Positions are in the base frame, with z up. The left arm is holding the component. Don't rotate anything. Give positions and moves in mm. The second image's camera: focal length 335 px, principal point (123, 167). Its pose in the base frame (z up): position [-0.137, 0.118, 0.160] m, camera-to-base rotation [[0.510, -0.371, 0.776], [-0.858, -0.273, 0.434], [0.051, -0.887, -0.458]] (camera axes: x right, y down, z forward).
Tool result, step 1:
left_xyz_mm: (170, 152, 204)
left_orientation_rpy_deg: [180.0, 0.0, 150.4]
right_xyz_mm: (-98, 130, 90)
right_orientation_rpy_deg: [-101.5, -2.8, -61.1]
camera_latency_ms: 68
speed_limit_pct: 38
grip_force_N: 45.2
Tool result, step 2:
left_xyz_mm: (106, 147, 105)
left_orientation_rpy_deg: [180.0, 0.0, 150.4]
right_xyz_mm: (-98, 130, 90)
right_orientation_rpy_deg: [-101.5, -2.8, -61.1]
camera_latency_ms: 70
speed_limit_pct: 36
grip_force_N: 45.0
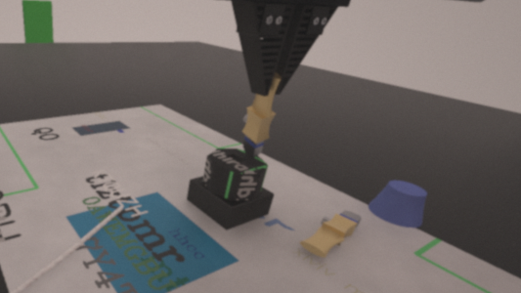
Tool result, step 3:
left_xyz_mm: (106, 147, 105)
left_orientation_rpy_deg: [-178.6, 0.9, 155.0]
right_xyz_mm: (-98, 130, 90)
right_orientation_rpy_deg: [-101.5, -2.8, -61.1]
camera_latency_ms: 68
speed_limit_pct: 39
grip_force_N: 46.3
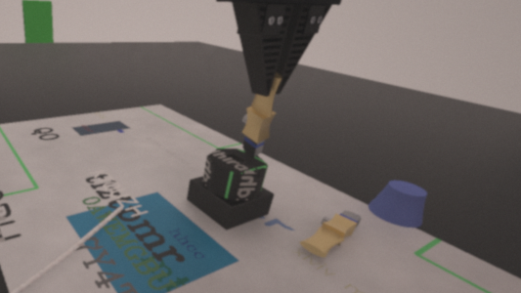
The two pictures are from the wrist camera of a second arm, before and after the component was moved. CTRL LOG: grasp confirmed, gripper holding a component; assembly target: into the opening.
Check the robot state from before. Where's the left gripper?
(106, 147, 105)
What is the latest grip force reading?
46.3 N
